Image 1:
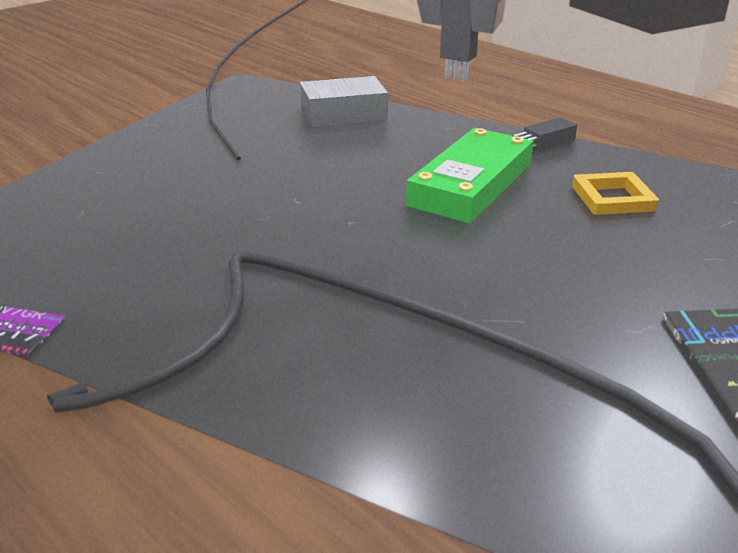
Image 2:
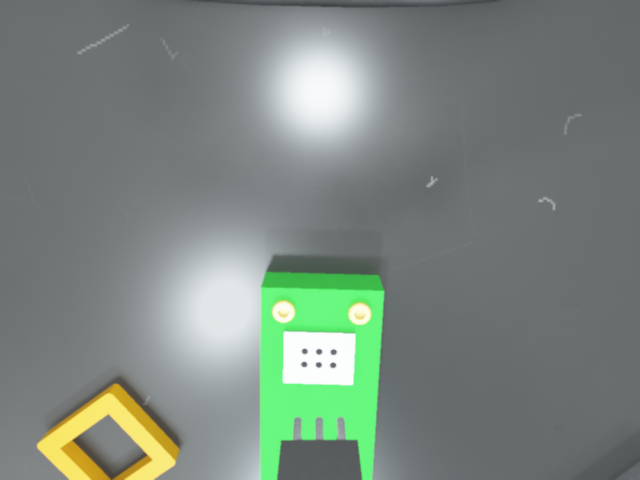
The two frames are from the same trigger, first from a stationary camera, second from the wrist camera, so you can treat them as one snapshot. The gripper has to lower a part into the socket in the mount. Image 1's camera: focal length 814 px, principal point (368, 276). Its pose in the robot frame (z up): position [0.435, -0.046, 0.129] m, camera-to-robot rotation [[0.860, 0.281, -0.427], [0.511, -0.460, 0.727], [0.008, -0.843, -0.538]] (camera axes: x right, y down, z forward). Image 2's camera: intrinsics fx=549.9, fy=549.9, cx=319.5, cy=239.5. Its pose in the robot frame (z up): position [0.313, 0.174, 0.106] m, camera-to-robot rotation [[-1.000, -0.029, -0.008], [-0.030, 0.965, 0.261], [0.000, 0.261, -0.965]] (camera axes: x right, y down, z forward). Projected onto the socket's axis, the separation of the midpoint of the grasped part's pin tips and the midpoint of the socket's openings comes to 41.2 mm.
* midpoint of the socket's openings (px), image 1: (458, 170)
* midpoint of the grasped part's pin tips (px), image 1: (456, 78)
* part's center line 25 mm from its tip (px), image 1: (461, 11)
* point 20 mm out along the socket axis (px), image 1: (462, 124)
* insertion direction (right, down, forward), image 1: [-0.01, 0.84, 0.54]
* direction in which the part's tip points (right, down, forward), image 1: [0.00, 0.84, 0.54]
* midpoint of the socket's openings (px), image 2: (318, 358)
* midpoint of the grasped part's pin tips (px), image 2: (319, 429)
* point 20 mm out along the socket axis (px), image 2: (318, 404)
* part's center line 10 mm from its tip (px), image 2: (319, 469)
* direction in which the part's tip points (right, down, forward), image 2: [0.00, -0.26, 0.96]
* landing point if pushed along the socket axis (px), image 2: (319, 326)
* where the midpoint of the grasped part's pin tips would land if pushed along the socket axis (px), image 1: (450, 177)

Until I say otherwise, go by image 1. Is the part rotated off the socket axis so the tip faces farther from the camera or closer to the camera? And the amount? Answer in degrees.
0°

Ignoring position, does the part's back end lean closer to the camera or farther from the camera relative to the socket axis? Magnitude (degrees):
0°

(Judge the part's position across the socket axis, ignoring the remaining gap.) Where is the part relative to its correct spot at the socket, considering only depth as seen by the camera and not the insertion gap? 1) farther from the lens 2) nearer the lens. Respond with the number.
2

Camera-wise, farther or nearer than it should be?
Nearer

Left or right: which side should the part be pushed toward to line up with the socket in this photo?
right

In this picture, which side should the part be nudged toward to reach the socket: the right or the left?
It should be nudged toward the right.
